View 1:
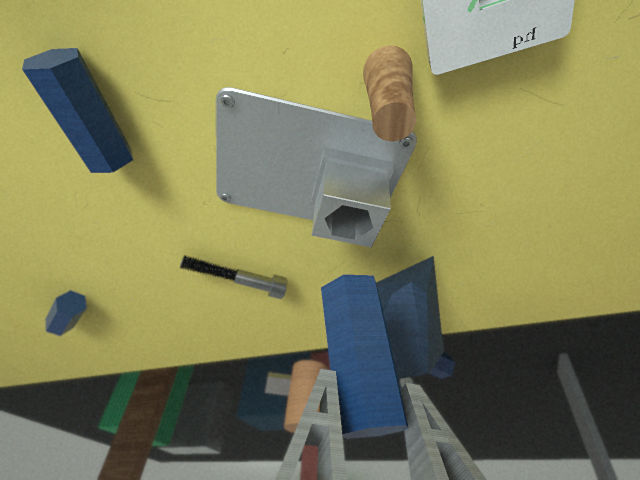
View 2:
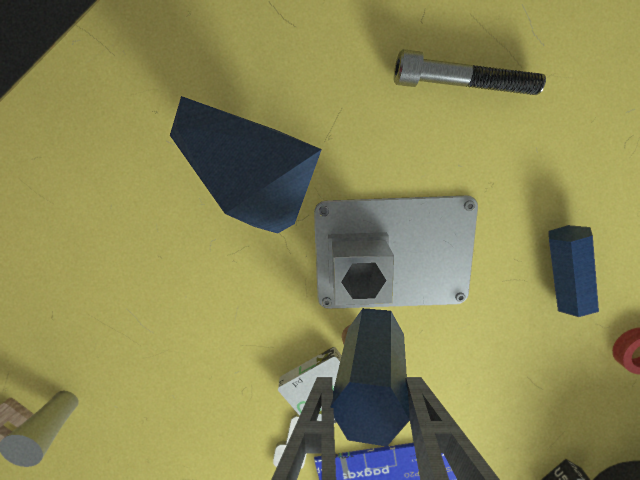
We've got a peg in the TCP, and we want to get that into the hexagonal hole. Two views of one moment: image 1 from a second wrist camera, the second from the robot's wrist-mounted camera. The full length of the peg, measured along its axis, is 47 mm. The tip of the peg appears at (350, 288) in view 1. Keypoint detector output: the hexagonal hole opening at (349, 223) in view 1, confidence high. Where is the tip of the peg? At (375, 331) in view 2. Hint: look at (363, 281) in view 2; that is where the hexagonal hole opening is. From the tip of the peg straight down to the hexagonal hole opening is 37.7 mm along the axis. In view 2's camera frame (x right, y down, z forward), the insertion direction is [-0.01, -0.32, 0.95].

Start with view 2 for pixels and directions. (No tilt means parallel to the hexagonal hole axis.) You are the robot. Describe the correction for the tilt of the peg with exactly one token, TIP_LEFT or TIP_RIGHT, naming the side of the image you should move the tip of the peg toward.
TIP_LEFT

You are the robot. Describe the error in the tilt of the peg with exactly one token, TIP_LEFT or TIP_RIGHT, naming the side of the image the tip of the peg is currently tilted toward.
TIP_RIGHT

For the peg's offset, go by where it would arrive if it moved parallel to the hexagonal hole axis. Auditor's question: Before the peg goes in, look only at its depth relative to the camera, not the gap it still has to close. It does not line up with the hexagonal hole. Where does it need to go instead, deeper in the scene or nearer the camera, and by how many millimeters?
Nearer the camera, 4.3 mm

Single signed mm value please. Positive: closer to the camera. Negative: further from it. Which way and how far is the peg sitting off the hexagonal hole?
-4.3

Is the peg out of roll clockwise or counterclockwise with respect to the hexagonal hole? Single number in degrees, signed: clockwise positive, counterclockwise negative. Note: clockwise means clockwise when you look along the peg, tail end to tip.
+2

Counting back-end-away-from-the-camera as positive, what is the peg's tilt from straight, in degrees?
-7 degrees
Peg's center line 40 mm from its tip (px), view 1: (370, 405)
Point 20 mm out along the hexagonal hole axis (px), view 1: (348, 258)
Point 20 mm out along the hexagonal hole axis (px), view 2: (369, 300)
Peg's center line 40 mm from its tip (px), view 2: (369, 397)
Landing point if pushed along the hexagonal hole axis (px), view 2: (364, 289)
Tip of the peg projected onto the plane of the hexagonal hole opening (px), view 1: (351, 216)

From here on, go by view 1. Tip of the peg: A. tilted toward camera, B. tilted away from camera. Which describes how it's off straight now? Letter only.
A
